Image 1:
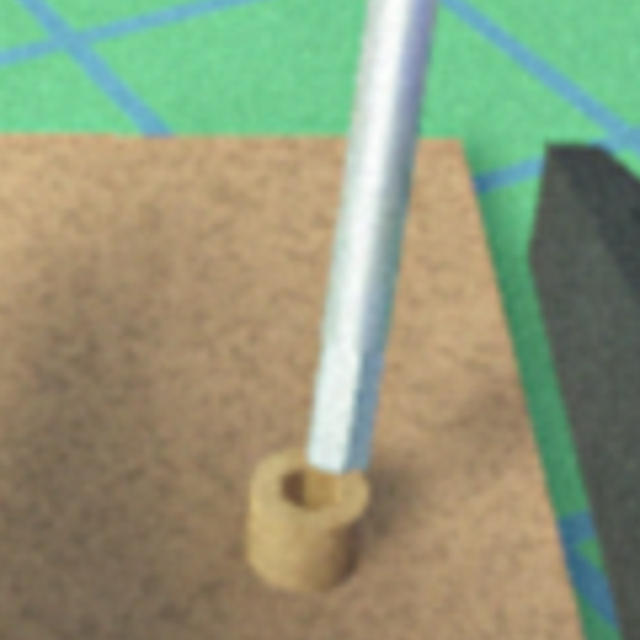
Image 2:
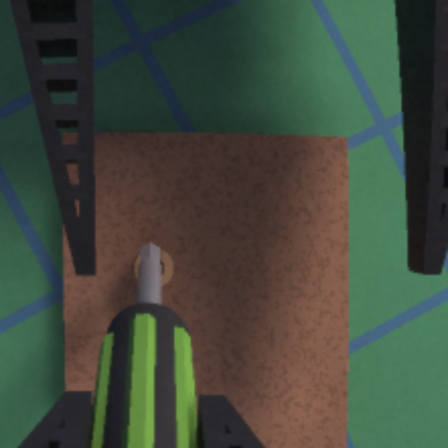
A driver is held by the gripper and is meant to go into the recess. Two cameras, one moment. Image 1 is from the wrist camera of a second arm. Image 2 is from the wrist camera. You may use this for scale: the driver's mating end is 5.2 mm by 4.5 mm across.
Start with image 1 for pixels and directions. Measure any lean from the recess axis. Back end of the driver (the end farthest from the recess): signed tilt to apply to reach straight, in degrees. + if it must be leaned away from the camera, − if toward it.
-23°

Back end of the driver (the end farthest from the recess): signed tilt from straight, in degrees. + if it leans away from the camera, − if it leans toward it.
23°

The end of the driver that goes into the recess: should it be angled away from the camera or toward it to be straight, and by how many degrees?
Away from the camera, 23°

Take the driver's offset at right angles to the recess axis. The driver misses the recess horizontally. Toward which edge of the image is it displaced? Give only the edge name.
right

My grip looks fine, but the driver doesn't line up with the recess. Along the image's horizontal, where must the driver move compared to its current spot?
To the left of it.

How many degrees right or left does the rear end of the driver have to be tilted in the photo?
3° left.

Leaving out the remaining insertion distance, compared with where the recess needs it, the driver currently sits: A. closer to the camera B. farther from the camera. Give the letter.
A
